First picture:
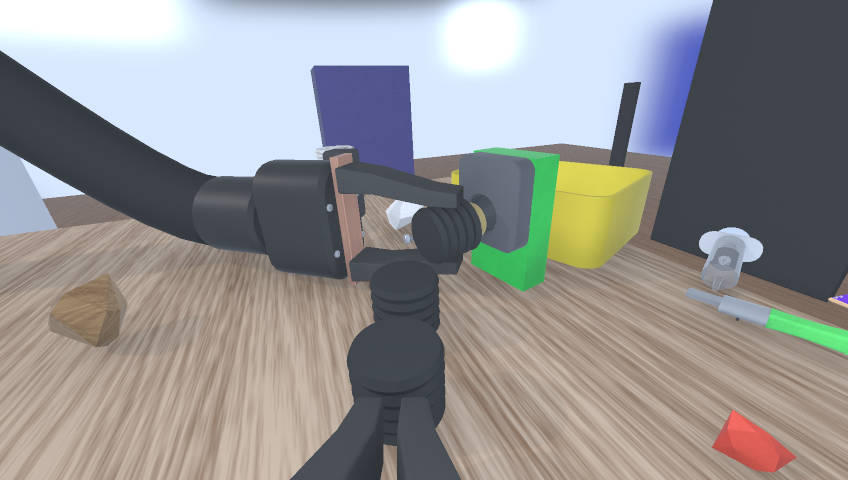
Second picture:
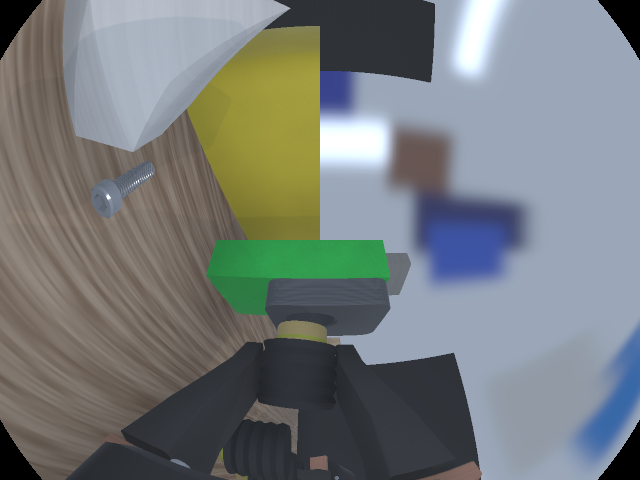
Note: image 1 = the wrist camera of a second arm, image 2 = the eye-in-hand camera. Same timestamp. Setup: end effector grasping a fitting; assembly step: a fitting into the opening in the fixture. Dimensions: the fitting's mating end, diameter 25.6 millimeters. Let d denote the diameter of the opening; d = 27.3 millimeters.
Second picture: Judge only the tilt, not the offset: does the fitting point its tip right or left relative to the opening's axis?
right
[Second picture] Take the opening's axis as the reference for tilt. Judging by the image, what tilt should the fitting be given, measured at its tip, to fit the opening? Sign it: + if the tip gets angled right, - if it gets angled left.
-3°
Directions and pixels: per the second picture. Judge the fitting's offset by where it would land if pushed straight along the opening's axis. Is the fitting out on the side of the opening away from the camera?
No
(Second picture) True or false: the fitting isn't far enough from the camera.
True
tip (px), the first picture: (474, 219)
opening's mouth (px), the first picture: (481, 214)
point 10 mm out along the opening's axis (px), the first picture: (470, 217)
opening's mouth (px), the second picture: (309, 321)
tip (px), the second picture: (302, 328)
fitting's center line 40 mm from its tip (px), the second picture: (295, 404)
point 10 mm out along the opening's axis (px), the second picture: (309, 339)
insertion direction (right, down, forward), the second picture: [0.00, -0.78, 0.62]
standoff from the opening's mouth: 4.3 mm
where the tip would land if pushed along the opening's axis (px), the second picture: (302, 320)
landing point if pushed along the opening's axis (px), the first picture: (478, 218)
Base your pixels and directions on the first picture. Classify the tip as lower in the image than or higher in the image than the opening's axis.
lower
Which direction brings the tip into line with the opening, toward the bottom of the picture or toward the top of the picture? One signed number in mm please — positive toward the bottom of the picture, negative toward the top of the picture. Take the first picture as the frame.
-2.2
